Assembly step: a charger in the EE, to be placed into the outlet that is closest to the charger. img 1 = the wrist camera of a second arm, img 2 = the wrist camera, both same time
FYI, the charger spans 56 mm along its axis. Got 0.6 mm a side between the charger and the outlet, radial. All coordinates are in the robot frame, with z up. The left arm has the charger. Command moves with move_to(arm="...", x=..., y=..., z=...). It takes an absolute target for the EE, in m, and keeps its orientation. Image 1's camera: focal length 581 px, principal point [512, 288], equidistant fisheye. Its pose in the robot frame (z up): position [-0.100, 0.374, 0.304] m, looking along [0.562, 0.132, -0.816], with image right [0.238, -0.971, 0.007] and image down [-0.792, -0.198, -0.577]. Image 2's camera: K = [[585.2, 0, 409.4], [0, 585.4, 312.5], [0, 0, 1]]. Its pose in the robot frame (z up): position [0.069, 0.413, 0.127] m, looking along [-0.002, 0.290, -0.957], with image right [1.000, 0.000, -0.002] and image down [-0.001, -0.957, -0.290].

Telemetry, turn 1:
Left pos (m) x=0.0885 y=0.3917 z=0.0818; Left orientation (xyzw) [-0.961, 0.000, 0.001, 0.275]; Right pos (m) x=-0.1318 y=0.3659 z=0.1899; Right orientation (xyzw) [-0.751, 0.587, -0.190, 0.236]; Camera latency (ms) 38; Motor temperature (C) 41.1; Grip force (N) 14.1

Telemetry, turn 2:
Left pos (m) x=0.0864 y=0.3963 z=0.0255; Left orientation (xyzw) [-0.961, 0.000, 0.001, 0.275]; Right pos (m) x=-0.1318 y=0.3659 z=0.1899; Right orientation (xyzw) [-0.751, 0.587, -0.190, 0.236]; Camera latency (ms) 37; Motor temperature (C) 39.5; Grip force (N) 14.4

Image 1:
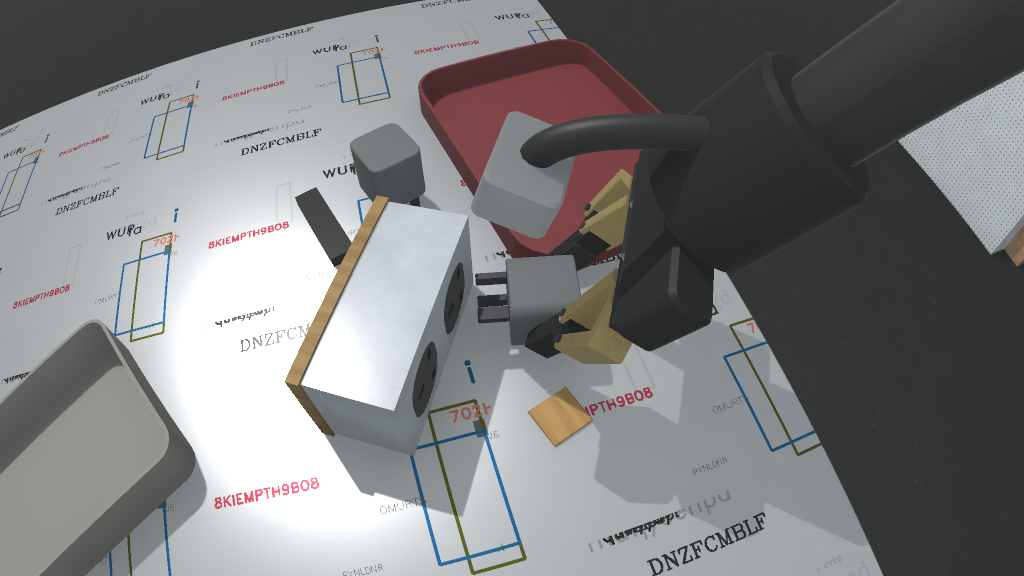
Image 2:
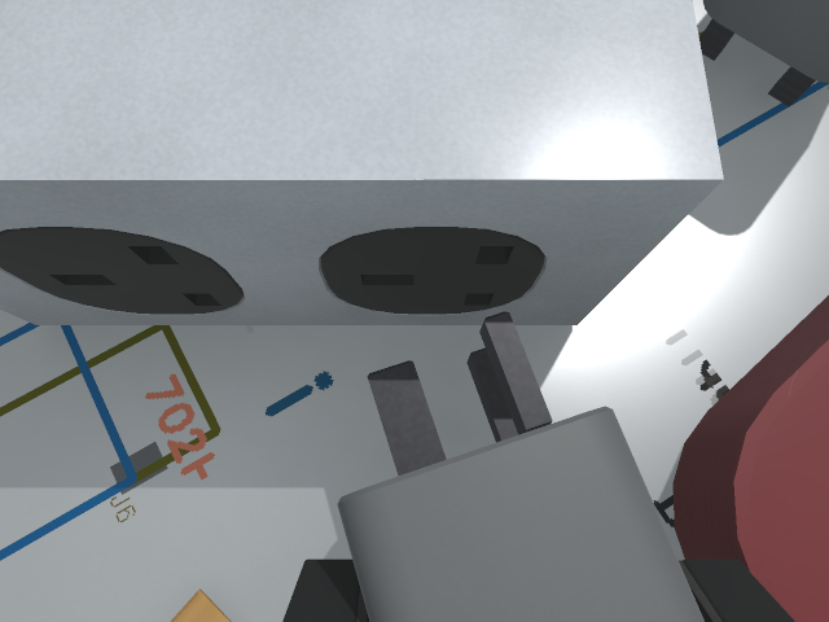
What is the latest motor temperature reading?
39.5 C
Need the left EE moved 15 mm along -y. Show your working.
Now at x=0.0864 y=0.3963 z=0.0255
Move by x=0.0000 y=-0.0150 z=0.0000
x: 0.0864 + 0.0000 = 0.0864
y: 0.3963 - 0.0150 = 0.3813
z: 0.0255 + 0.0000 = 0.0255
Answer: move_to(arm="left", x=0.0864, y=0.3813, z=0.0255)
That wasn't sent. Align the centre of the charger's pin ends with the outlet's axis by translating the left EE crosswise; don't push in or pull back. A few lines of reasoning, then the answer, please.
Now at x=0.0864 y=0.3963 z=0.0255
Move by x=-0.0001 y=0.0000 z=0.0012
x: 0.0864 - 0.0001 = 0.0863
y: 0.3963 + 0.0000 = 0.3963
z: 0.0255 + 0.0012 = 0.0267
Answer: move_to(arm="left", x=0.0863, y=0.3963, z=0.0267)
